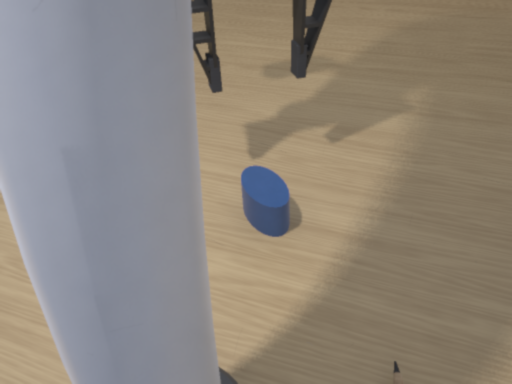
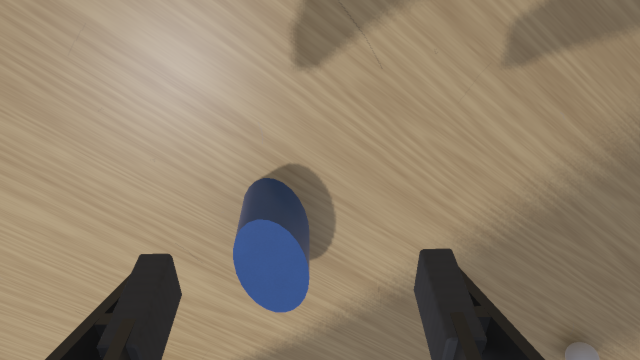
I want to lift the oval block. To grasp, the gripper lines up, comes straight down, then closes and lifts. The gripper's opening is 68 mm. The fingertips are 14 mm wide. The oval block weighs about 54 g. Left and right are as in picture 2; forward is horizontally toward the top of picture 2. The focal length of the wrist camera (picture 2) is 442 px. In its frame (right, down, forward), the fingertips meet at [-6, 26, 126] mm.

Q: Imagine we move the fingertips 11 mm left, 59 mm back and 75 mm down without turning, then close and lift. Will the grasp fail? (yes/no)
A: no
